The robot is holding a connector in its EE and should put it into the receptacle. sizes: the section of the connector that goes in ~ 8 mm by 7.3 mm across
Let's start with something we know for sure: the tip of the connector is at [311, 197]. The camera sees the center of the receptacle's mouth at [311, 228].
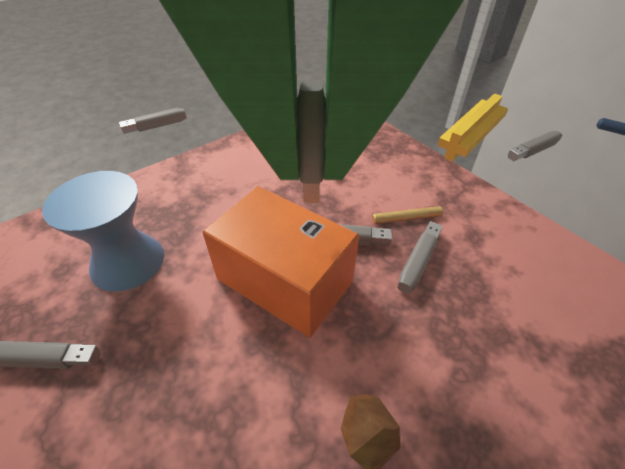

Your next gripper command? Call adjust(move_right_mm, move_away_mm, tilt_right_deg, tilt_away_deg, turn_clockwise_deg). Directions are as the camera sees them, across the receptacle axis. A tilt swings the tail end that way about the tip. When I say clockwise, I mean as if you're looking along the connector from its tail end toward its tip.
adjust(0.0, 0.0, 0, 0, 35)
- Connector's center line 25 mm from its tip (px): [311, 151]
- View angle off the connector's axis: 48.1°
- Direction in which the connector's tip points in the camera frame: [0.00, 0.68, 0.73]
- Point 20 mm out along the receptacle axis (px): [311, 197]
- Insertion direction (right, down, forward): [0.00, 0.68, 0.73]
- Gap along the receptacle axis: 20 mm
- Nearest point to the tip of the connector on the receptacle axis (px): [311, 197]
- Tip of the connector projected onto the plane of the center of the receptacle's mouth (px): [311, 228]
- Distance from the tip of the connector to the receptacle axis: 0 mm
